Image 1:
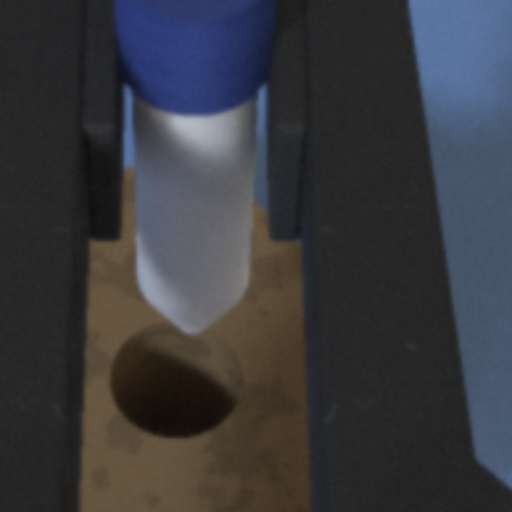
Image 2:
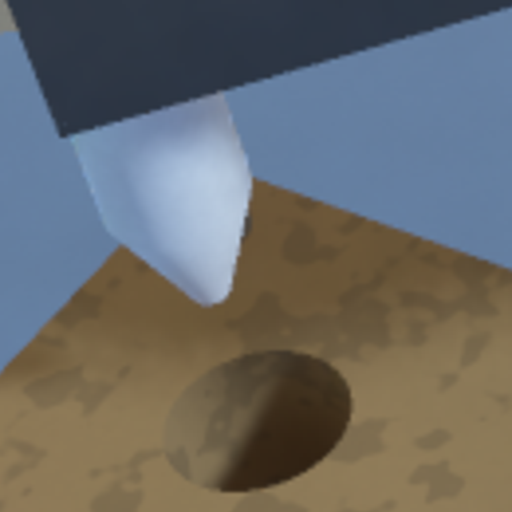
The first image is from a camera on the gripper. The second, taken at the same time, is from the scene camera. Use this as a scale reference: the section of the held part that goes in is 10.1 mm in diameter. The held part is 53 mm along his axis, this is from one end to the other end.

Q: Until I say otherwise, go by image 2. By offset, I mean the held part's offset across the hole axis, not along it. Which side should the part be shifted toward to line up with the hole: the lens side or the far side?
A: the lens side
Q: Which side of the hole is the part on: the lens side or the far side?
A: the far side
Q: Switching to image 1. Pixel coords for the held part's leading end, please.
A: x=192, y=322
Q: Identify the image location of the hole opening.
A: x=176, y=378
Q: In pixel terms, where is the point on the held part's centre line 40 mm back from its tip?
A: x=195, y=64
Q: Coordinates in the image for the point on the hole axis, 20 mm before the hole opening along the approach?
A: x=177, y=273
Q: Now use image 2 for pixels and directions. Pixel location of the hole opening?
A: x=257, y=420
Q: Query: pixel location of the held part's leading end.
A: x=211, y=291
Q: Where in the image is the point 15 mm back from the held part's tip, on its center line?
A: x=151, y=128
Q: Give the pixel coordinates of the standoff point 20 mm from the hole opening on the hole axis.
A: x=180, y=210
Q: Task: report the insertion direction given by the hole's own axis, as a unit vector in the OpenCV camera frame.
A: [0.15, 0.67, 0.72]
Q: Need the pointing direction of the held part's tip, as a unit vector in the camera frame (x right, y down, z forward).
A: [0.14, 0.67, 0.73]
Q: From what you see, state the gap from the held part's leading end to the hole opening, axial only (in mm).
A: 11 mm
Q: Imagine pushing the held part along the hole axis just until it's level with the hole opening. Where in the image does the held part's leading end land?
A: x=253, y=405
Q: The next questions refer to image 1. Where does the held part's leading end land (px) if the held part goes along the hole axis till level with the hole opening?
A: x=191, y=379
